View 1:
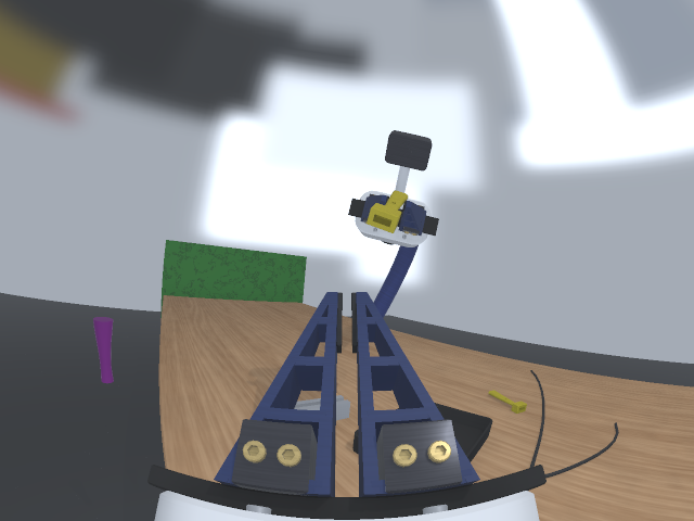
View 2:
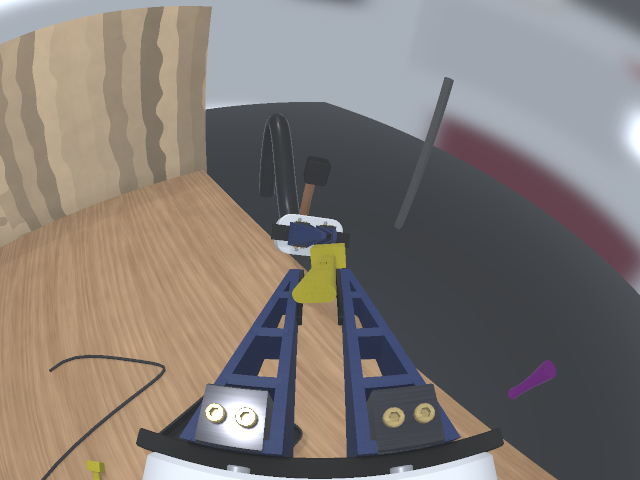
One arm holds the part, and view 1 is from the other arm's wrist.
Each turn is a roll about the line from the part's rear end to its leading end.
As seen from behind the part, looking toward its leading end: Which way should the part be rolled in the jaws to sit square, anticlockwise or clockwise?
Clockwise
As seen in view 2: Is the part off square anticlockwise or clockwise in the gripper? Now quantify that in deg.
Anticlockwise, 5°
